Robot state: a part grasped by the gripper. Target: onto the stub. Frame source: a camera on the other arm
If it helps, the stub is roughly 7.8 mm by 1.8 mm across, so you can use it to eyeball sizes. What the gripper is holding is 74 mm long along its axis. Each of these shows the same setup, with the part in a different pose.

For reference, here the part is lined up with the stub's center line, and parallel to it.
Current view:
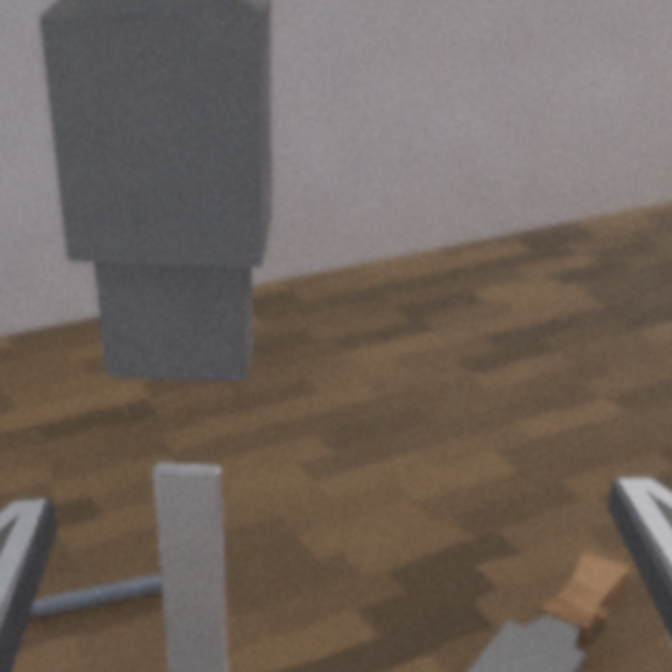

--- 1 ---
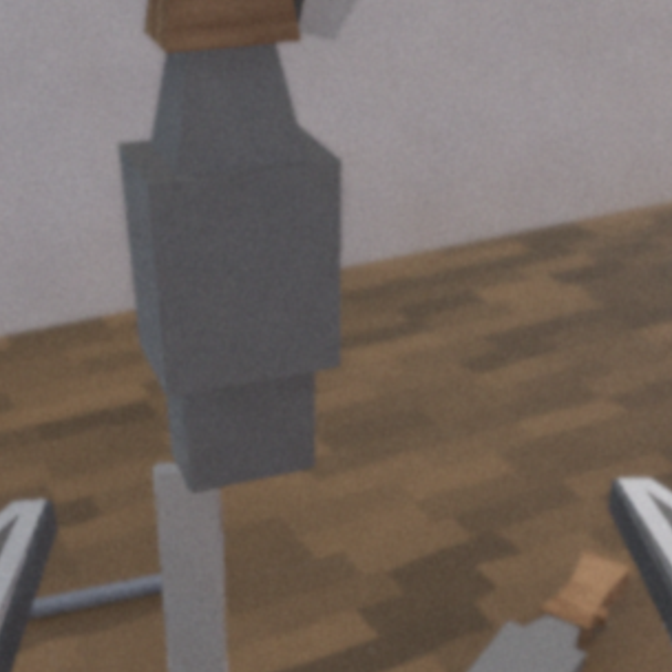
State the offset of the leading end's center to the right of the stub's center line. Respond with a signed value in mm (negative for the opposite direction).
+6.5
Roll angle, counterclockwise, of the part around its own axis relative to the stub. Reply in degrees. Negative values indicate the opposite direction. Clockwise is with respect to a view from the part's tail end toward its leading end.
+22
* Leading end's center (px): (243, 461)
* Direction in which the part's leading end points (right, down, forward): [0.00, 0.82, 0.58]
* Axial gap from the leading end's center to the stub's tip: 0.4 mm

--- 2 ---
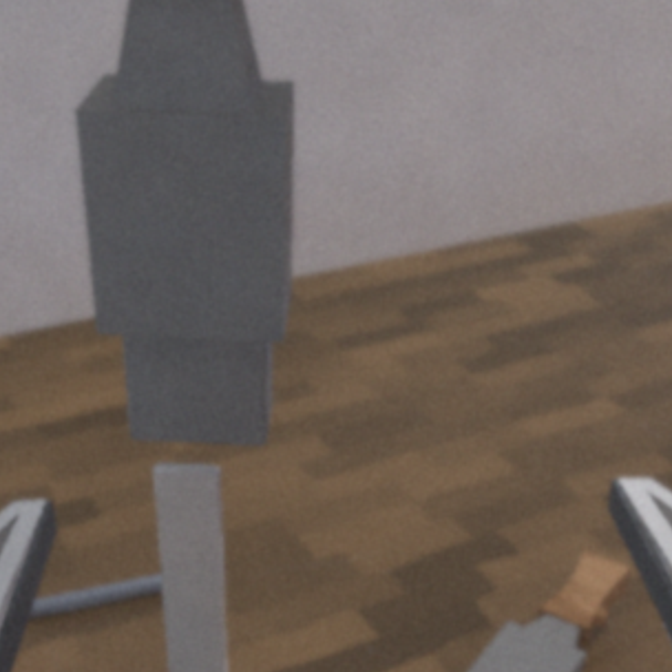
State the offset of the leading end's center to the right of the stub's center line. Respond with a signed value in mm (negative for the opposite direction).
+2.1
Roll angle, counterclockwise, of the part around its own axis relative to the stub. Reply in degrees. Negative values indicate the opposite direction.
-1
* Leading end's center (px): (202, 423)
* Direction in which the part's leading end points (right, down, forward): [-0.02, 0.82, 0.57]
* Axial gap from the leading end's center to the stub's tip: 5.7 mm

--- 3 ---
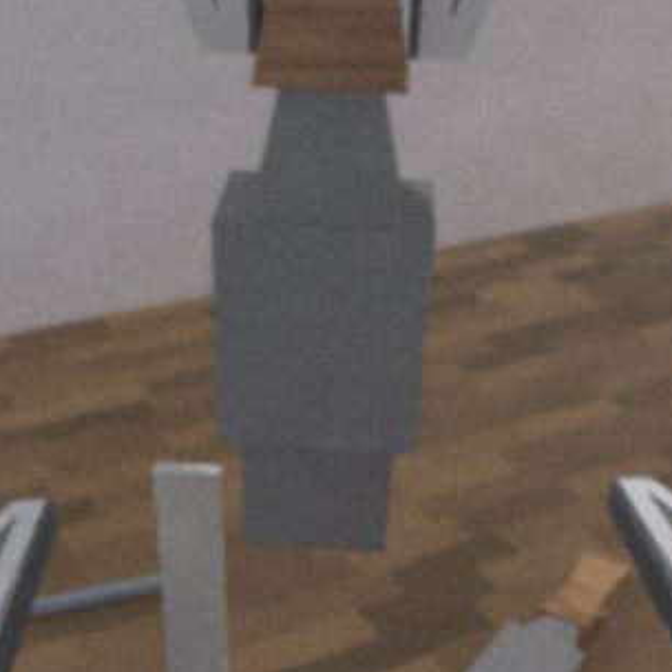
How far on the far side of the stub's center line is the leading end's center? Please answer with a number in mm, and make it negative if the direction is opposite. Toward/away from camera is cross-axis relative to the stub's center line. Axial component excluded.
-12.2
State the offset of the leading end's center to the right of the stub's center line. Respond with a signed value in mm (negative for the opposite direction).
+14.3
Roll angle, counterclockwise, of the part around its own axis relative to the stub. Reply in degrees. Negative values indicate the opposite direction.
-1
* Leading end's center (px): (315, 525)
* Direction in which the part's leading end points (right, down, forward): [-0.03, 0.81, 0.59]
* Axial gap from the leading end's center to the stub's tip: 0.2 mm

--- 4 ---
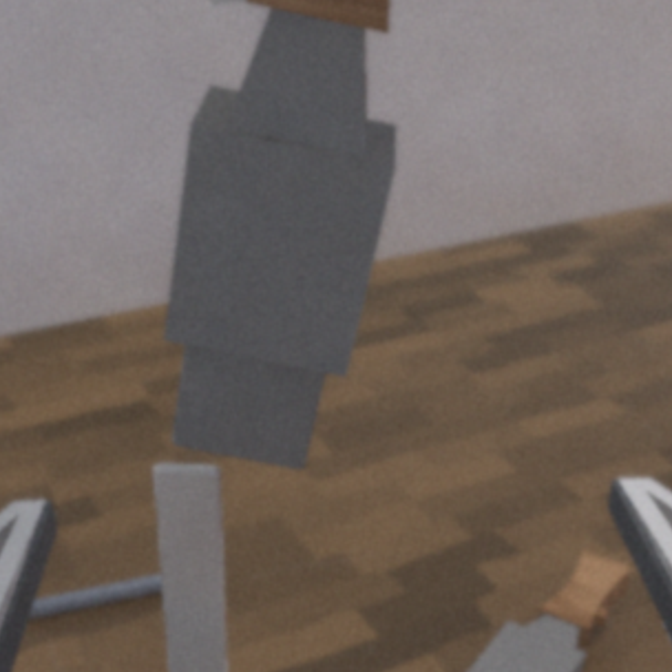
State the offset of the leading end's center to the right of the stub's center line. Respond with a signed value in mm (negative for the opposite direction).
+6.5
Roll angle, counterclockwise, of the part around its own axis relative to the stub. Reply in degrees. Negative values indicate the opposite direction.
-1
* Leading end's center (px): (242, 437)
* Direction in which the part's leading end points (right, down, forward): [-0.19, 0.79, 0.58]
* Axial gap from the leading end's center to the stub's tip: 4.0 mm

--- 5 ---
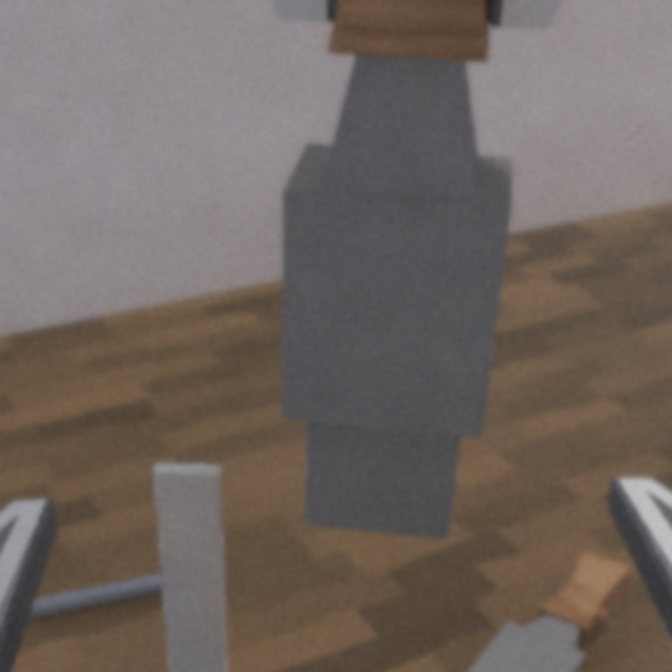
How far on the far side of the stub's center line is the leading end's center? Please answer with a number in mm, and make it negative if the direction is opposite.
-12.4
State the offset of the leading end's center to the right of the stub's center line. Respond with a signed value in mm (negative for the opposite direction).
+21.3
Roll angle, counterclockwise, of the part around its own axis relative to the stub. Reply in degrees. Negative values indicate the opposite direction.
-6
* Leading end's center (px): (379, 509)
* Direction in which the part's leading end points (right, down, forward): [-0.02, 0.81, 0.58]
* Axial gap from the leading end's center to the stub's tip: 2.8 mm

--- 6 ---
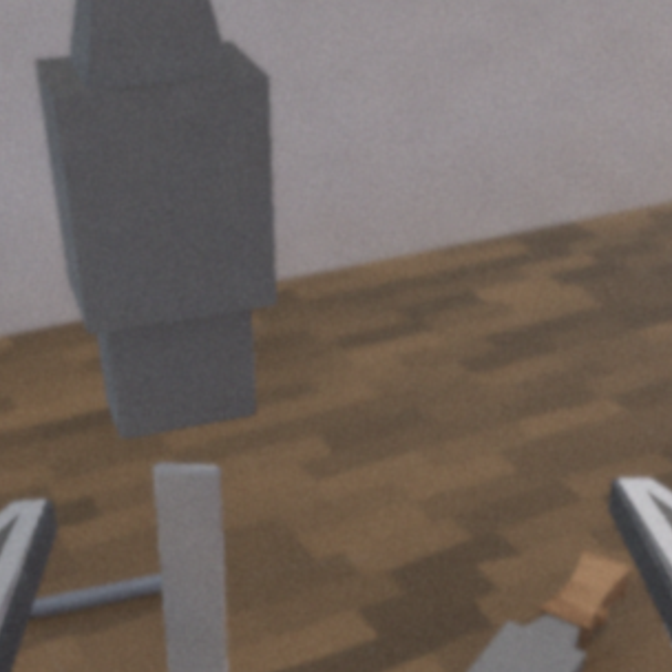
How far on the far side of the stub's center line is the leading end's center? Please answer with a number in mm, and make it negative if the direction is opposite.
-1.9
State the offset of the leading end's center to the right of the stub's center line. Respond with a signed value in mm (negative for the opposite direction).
-0.3
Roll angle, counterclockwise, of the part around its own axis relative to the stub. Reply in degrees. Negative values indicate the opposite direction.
+21
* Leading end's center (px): (181, 408)
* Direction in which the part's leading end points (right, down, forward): [0.01, 0.80, 0.59]
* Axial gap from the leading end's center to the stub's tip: 8.9 mm

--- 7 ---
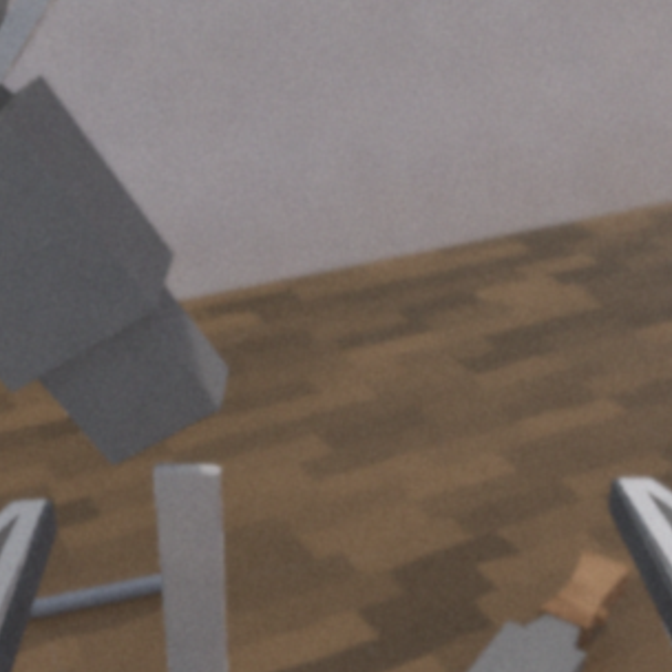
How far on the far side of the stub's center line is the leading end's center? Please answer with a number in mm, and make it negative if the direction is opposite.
+0.3
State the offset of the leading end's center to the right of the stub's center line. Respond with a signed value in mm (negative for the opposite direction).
-1.3
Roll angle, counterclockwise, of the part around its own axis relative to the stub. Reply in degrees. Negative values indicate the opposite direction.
0
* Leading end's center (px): (172, 417)
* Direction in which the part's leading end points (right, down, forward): [0.53, 0.69, 0.49]
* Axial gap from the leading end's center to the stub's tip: 6.4 mm
